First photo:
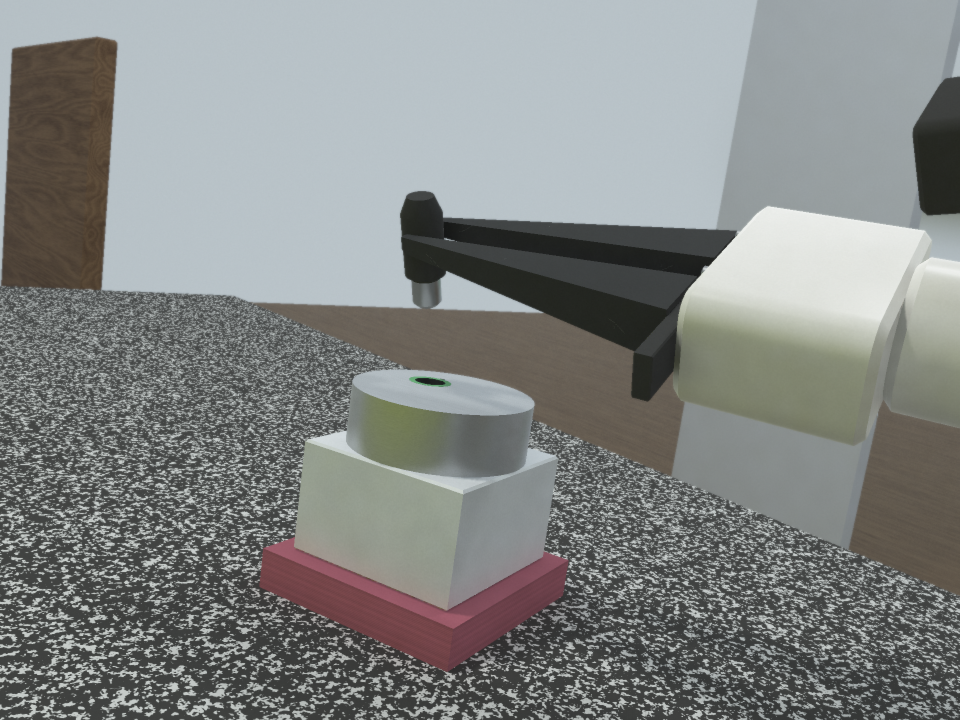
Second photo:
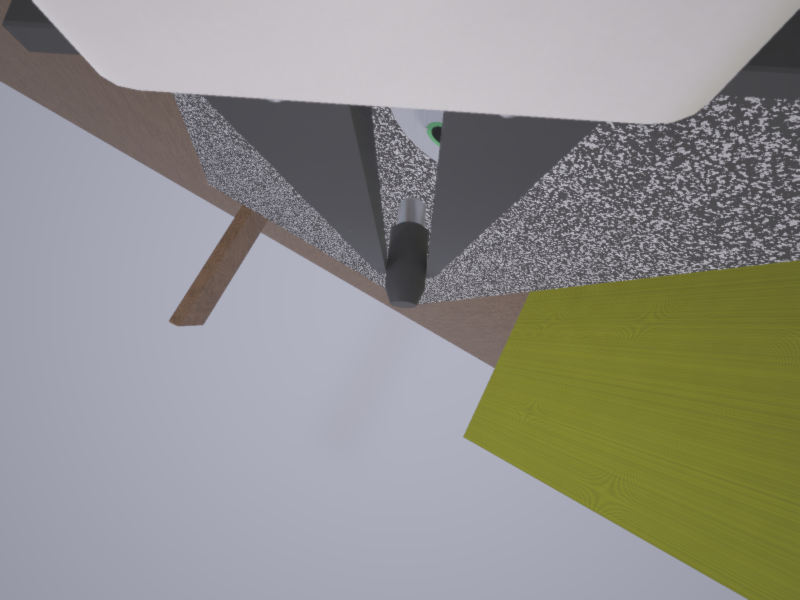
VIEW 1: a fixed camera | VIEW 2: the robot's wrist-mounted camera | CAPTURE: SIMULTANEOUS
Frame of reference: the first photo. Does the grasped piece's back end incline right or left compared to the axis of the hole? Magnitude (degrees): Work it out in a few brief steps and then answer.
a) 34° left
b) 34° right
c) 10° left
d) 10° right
Leading end at (427, 304)
30 mm back along its center line: (423, 236)
If it were straight, that would be at (436, 231)
The difference has a component of 12.9 px left
At about 2.49 px/mm, that's 12.9 / 2.49 = 5.2 mm
Its back end leans asin(5.2 / 30) = 10° that way, so its leading end points right
=> c
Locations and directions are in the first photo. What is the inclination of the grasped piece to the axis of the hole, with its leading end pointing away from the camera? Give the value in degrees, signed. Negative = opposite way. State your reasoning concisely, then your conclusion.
If it were straight, the grasped piece would be seen about 83° from end-on
It's seen about 64° from end-on
Its back end leans 83 - 64 = 19° toward the camera, so its leading end points away from the camera
=> 19
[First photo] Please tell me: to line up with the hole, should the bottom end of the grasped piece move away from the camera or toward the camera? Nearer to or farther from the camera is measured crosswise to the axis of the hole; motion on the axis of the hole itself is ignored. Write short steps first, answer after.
The first photo: leading end at (427, 304), hole at (430, 381)
The second photo: leading end at (413, 202), hole at (444, 136)
Let g be the gap along the axis, d the offset away from the first photo's camera, and s the offset to the right in the first photo
s ≈ -5.2 mm
In the first photo it looks 31.5 mm out along the axis: 0.98 g + 0.21 d = 31.5
In the second photo it looks 1.8 mm across the axis (right is positive): -0.71 d - 0.71 s = 1.8
Solving: g = 31.6 mm, d = 2.7 mm
=> Toward
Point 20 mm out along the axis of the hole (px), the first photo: (436, 334)
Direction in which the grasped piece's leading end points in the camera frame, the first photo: [0.03, 0.87, 0.50]
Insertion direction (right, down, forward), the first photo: [-0.14, 0.97, 0.18]
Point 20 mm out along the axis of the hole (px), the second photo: (424, 173)
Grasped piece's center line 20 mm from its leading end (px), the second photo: (408, 244)
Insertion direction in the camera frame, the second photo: [0.46, -0.87, 0.19]
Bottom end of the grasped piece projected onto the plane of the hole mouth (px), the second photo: (444, 144)
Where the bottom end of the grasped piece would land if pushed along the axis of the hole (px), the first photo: (418, 378)
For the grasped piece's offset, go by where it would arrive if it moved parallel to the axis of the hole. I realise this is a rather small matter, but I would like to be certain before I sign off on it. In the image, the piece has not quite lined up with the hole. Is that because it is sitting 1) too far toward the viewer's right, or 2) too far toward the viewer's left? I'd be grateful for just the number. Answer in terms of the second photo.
1
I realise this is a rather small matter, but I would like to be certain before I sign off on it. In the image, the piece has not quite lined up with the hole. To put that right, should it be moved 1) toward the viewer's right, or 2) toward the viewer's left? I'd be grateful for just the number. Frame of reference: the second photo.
2
